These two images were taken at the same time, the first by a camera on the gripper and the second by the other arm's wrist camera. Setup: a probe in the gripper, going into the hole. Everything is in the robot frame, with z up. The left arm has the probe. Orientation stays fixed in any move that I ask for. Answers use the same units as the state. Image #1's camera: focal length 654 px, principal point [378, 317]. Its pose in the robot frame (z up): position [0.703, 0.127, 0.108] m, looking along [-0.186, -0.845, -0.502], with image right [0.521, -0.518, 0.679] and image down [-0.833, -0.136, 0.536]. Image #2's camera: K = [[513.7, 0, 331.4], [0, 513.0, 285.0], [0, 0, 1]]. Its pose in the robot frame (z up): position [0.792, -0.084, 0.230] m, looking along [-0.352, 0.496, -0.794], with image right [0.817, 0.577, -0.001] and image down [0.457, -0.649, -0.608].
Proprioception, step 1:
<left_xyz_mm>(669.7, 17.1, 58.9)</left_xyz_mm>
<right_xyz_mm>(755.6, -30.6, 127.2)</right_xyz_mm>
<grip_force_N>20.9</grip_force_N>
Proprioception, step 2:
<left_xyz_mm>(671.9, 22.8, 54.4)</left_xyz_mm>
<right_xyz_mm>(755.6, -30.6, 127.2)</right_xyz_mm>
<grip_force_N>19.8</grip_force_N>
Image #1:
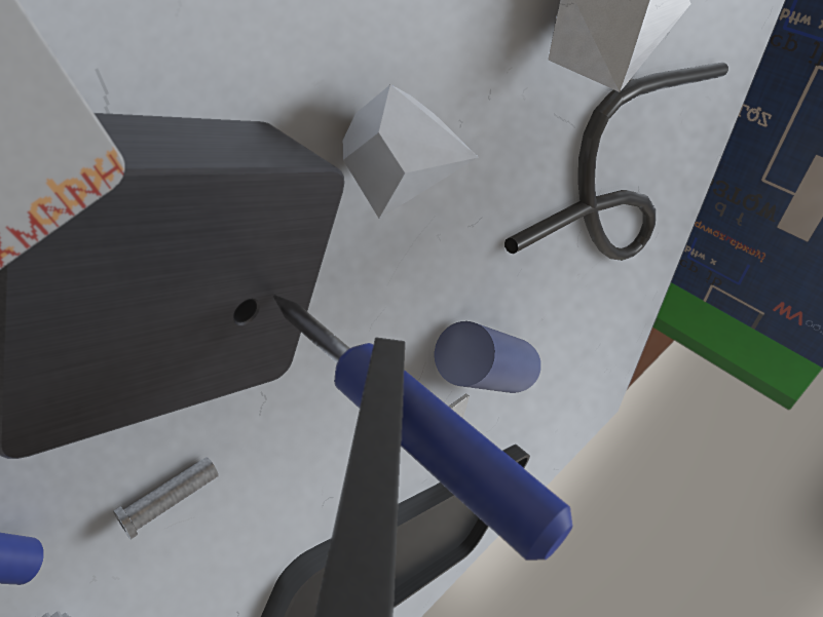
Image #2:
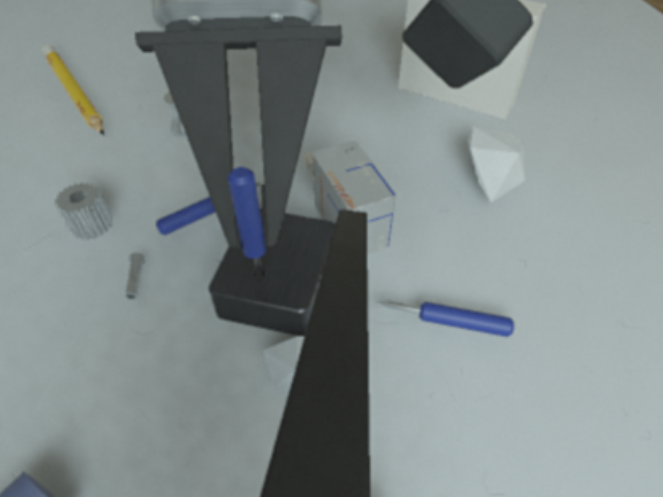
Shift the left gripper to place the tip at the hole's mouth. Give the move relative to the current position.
(-4.9, 4.8, -0.1)

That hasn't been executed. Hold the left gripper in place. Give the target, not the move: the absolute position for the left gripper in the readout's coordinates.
(671.9, 22.8, 54.4)

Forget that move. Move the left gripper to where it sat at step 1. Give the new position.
(669.7, 17.1, 58.9)
